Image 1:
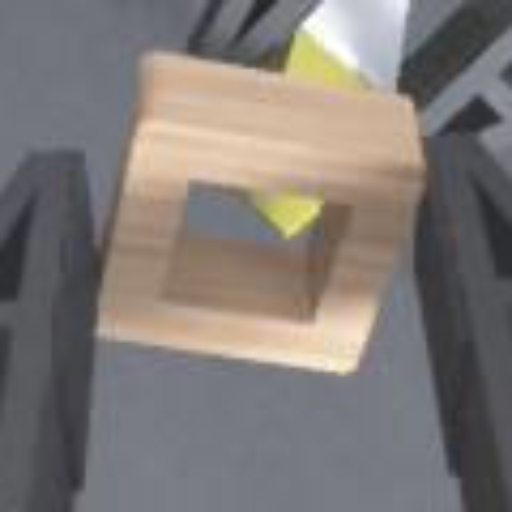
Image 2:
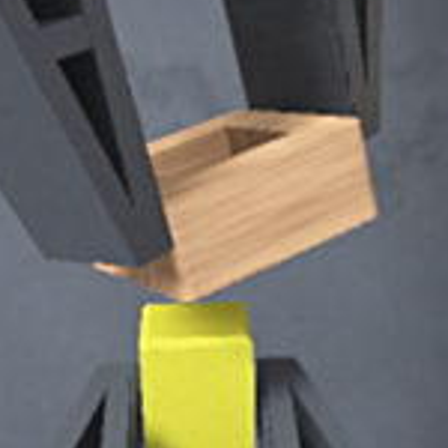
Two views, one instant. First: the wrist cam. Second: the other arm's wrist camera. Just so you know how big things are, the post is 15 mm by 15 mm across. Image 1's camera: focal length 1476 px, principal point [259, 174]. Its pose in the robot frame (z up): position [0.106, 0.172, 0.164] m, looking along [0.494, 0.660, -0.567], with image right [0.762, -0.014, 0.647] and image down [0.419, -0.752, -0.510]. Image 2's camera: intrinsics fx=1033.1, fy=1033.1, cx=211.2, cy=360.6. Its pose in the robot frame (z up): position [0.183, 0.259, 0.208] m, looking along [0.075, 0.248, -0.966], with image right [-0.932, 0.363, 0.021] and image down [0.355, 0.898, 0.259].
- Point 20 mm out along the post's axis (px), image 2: [190, 178]
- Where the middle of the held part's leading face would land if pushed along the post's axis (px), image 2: [229, 322]

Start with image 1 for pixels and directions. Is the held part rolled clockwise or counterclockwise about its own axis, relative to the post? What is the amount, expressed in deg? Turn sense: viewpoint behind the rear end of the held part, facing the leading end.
Counterclockwise, 29°

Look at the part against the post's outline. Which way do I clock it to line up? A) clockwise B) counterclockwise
A
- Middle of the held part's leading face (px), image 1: [250, 181]
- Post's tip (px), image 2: [195, 319]
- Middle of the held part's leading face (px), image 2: [227, 241]

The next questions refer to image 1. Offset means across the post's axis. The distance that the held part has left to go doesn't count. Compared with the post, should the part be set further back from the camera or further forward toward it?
Further back

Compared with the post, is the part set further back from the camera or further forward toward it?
Further forward
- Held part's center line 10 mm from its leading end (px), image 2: [208, 169]
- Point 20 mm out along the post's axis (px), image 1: [260, 255]
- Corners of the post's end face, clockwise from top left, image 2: [149, 304], [240, 301], [245, 336], [146, 339]
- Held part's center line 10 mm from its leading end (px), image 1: [253, 239]

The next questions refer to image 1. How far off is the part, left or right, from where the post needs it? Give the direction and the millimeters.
3.2 mm left

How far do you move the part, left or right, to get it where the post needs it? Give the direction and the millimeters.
3.2 mm right

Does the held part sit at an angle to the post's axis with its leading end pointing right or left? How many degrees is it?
Left, 11°

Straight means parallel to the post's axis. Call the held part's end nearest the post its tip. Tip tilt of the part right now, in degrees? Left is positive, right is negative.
+11°

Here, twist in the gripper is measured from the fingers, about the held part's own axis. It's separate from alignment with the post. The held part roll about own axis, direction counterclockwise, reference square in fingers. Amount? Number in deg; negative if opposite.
-15

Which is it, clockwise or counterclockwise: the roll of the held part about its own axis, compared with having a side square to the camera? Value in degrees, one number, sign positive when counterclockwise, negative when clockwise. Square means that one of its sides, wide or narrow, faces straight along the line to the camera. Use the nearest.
-15
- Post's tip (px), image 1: [283, 166]

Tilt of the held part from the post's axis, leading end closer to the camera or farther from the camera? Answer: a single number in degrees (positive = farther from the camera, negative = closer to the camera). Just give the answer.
-6
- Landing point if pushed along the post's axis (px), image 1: [265, 132]

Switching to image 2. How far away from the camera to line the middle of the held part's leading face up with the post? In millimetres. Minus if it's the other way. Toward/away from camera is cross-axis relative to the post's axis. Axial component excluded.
+1.6

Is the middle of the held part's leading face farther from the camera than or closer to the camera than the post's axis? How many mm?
Closer, 1.6 mm
